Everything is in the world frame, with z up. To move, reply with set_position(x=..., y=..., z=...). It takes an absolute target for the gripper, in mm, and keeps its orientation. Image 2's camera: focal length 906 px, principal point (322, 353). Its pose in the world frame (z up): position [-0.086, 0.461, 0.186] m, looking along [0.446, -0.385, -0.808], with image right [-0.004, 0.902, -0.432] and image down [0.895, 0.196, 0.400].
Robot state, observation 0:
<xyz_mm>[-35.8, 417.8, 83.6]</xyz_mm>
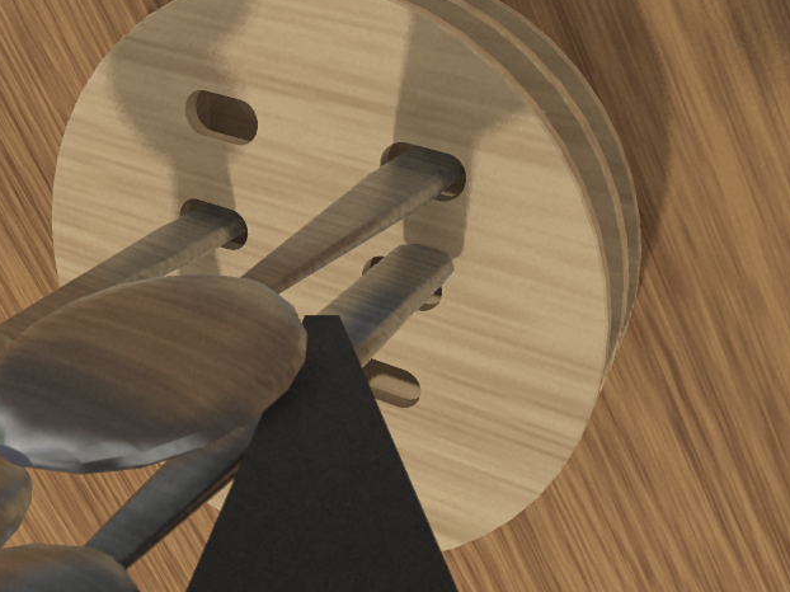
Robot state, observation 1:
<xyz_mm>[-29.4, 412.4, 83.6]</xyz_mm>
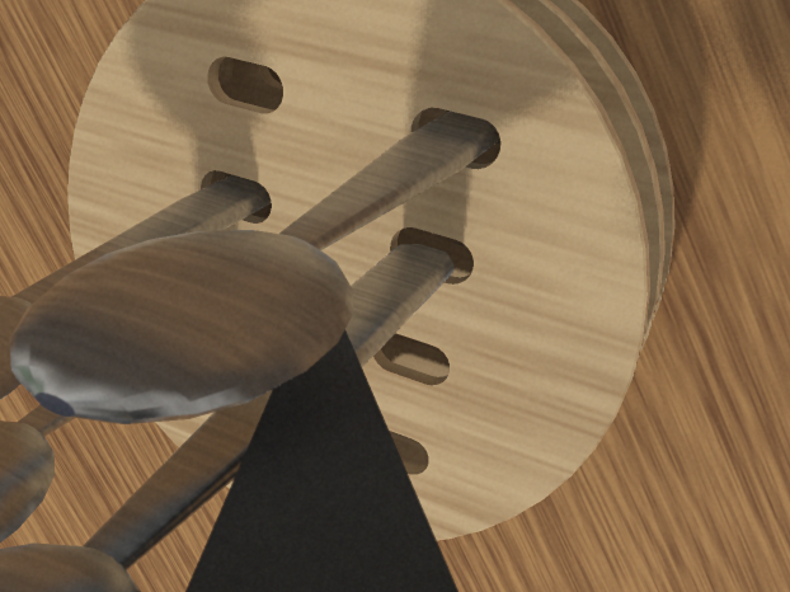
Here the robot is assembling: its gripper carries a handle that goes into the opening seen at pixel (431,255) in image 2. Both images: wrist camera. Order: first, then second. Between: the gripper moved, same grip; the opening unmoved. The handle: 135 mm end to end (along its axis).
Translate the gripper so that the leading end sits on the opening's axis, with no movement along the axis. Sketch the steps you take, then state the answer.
Now at [-29.4, 412.4, 83.6]
Move by [0.4, -0.1, 0.0]
x: -29.4 + 0.4 = -29.0
y: 412.4 - 0.1 = 412.3
z: 83.6 + 0.0 = 83.6
=> set_position(x=-29.0, y=412.3, z=83.6)
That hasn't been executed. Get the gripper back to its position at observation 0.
set_position(x=-35.8, y=417.8, z=83.6)
